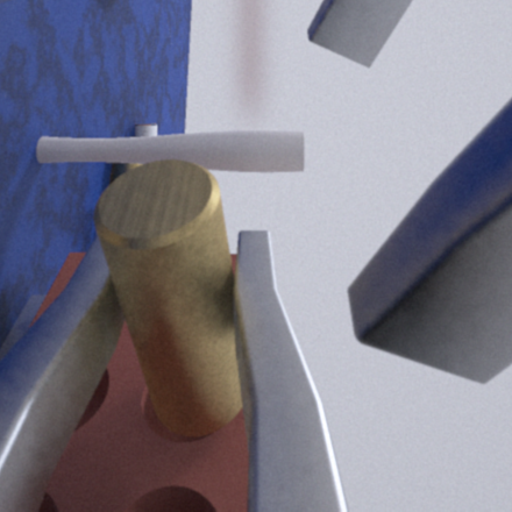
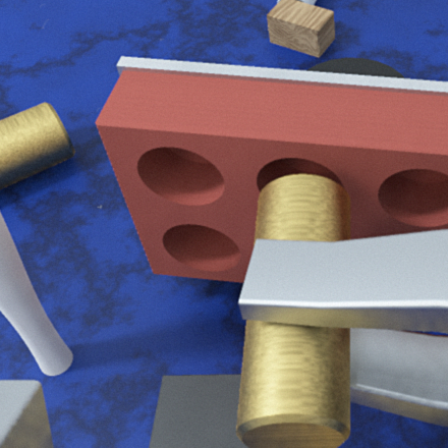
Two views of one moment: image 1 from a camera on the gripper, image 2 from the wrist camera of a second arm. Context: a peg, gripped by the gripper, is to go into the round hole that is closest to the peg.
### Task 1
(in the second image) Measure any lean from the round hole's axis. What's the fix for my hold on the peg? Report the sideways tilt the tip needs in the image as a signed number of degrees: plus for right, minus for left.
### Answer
9°
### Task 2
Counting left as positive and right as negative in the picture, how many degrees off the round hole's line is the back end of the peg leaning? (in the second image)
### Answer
-9°
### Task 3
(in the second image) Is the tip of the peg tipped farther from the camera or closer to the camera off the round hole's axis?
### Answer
closer
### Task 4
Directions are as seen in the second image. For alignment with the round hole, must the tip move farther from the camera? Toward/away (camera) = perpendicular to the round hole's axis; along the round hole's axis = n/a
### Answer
yes
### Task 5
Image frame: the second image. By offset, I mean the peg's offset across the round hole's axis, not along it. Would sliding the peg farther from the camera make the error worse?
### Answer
No
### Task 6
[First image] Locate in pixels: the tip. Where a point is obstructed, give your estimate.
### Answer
[202, 385]
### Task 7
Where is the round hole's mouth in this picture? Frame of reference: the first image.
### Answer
[190, 393]
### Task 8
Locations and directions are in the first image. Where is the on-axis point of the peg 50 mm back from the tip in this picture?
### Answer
[176, 279]
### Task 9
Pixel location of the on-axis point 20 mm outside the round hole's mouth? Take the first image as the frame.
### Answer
[186, 349]
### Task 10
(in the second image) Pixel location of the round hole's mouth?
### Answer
[300, 188]
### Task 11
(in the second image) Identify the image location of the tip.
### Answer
[305, 198]
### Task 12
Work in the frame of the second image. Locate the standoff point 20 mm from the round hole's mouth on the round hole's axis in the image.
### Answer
[289, 233]
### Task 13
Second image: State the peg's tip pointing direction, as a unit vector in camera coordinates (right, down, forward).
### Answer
[-0.03, -0.77, 0.63]
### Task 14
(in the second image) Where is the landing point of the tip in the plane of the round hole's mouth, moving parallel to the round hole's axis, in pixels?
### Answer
[309, 180]
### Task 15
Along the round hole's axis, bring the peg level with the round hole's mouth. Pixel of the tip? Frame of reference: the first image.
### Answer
[203, 404]
